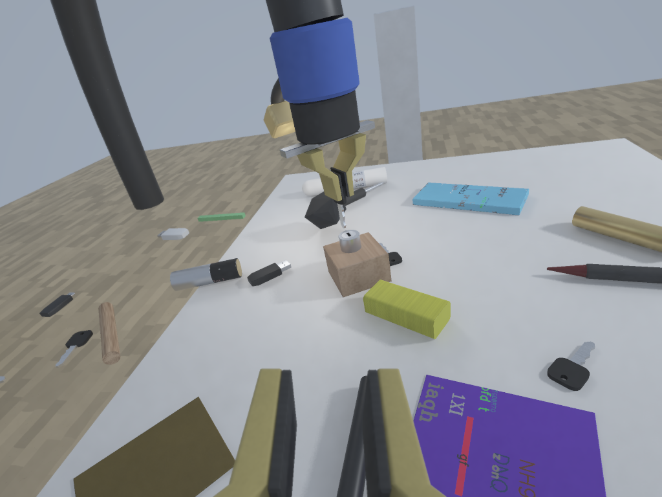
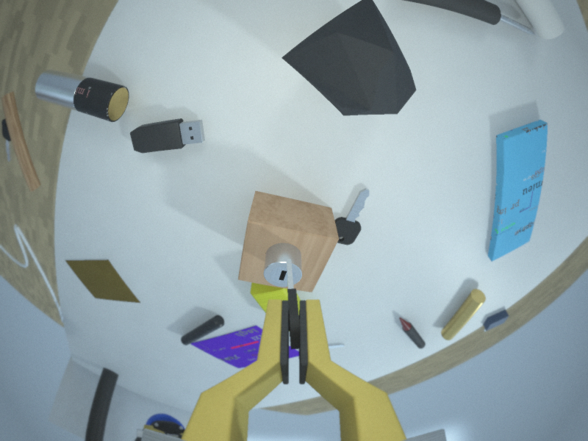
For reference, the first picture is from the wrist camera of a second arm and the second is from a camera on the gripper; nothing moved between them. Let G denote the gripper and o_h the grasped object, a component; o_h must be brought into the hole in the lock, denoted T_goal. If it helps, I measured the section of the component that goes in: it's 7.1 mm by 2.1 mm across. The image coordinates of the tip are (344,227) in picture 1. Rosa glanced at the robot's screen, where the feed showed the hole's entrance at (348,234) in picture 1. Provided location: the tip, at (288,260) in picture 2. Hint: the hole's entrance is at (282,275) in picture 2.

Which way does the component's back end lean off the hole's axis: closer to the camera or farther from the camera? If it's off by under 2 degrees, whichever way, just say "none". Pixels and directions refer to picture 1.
Farther
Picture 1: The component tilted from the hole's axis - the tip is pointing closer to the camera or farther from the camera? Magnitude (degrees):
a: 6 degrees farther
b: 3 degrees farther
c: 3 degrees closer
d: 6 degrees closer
d
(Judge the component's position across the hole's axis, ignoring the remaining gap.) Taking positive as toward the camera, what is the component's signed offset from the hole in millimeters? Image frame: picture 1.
-12.2 mm
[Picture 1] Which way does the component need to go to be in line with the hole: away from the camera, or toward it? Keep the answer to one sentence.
It needs to go toward the camera.
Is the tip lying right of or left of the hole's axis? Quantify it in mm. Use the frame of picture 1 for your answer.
3.1 mm left
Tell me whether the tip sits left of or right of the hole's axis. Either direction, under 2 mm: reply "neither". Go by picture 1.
Left
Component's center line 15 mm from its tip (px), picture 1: (341,212)
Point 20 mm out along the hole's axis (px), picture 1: (345,215)
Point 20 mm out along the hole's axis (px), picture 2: (281,308)
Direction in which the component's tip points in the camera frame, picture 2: [-0.07, -0.51, 0.86]
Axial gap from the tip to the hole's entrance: 1.5 mm
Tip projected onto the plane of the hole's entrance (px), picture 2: (288,258)
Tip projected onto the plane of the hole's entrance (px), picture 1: (344,229)
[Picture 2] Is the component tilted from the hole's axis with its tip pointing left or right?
Left
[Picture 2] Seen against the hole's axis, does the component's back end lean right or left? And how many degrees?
3 degrees right
